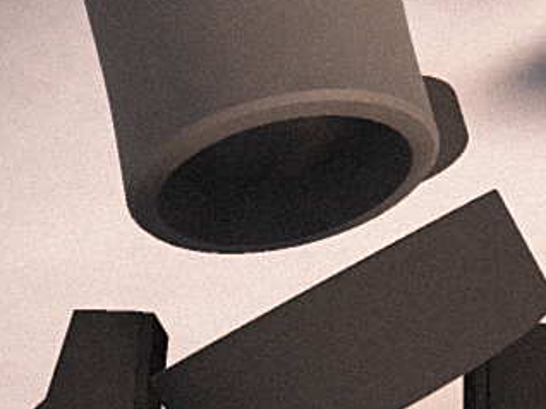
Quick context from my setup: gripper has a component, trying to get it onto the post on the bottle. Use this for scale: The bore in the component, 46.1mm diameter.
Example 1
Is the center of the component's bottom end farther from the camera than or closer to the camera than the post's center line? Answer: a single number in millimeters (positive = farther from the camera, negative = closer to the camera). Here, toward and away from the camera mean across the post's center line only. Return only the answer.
-4.4

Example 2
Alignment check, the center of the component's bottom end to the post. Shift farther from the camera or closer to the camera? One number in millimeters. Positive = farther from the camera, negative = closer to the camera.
4.4

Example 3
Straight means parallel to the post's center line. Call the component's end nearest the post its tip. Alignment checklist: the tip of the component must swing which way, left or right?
right

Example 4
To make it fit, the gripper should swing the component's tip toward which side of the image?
Right

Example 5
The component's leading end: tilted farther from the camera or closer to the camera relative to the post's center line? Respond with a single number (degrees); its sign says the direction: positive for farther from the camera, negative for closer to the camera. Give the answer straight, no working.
-19

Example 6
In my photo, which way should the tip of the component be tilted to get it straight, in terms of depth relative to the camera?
Away from the camera

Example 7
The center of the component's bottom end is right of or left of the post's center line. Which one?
right

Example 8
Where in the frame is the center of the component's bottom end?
[320, 285]

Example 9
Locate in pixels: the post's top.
[286, 189]

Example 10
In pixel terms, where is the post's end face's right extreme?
[434, 154]

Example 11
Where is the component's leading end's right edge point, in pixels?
[491, 191]

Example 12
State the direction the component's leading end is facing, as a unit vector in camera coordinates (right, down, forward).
[-0.48, -0.88, -0.02]

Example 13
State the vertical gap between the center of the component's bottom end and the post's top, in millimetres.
16.7 mm

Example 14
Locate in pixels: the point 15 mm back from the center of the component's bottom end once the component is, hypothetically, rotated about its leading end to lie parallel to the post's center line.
[346, 395]

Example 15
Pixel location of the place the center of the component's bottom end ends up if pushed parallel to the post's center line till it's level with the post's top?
[294, 172]

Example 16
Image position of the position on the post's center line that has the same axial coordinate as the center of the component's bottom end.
[311, 298]
